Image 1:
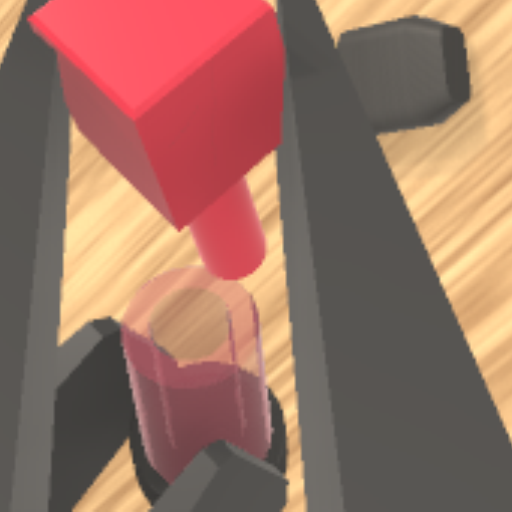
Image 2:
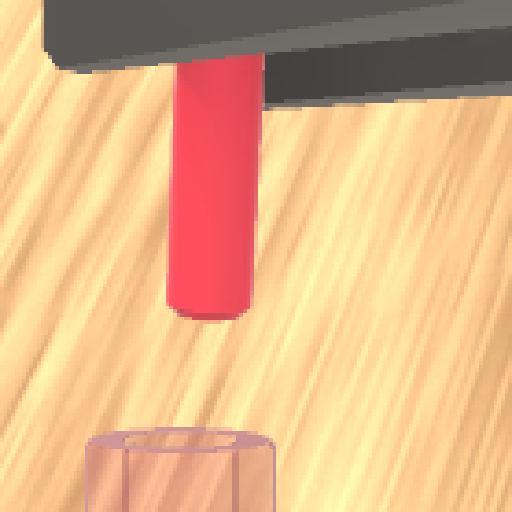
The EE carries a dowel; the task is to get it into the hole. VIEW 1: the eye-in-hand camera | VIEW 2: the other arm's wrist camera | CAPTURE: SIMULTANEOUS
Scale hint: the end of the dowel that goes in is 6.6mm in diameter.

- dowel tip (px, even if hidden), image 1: (235, 252)
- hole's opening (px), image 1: (189, 323)
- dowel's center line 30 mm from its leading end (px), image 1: (171, 76)
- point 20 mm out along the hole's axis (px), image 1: (169, 194)
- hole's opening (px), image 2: (180, 439)
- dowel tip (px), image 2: (208, 313)
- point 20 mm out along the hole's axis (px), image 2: (180, 165)
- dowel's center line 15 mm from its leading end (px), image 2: (217, 116)
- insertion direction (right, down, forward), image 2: [0.00, 1.00, 0.05]
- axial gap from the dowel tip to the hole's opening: 8.9 mm
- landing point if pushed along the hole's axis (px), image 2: (208, 430)
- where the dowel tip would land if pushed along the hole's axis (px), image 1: (241, 307)

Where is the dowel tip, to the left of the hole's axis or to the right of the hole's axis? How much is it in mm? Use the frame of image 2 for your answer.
right, 2.1 mm

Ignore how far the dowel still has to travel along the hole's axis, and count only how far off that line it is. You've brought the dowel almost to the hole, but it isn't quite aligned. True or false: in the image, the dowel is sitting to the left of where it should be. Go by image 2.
False

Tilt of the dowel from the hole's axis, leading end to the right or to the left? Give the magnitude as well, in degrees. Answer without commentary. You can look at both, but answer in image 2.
left, 2°

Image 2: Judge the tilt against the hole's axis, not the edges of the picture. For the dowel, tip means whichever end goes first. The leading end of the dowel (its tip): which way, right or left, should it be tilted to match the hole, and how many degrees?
Right, 2°

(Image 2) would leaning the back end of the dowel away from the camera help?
yes

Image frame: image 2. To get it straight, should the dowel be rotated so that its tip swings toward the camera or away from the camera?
Toward the camera

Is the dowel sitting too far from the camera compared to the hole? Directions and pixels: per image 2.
Yes

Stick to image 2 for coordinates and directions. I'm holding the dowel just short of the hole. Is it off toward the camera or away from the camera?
It's off away from the camera.
